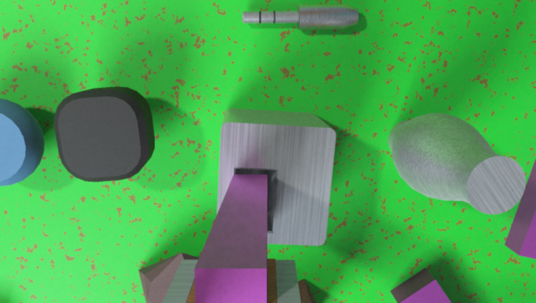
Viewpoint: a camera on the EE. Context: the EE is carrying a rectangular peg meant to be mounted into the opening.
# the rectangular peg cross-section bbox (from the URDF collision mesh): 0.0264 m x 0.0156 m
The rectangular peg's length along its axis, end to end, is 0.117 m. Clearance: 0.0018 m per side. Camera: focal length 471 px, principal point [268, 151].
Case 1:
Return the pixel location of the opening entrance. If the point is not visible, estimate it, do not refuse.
[254, 200]

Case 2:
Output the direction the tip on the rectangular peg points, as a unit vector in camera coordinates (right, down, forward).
[0.00, -0.13, 0.99]

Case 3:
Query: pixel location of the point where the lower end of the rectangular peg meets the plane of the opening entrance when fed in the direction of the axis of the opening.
[250, 201]

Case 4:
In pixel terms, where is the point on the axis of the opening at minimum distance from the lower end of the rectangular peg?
[254, 201]

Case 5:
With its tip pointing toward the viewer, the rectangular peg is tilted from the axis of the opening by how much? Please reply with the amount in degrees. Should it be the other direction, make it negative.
-5

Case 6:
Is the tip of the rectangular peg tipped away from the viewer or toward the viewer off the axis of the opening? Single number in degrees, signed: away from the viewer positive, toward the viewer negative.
5

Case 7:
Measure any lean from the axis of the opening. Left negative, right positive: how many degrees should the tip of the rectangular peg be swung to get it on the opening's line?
-3°

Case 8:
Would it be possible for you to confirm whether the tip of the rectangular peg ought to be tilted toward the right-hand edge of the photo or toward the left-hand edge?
It ought to be tilted toward the left-hand edge.

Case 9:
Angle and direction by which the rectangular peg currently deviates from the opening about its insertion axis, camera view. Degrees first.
4° counterclockwise

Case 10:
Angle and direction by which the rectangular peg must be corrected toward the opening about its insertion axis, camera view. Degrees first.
4° clockwise

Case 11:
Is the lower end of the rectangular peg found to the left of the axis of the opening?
Yes

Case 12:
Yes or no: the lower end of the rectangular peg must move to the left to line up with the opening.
No

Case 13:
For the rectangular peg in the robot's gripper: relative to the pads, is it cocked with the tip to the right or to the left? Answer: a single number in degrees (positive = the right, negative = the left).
0
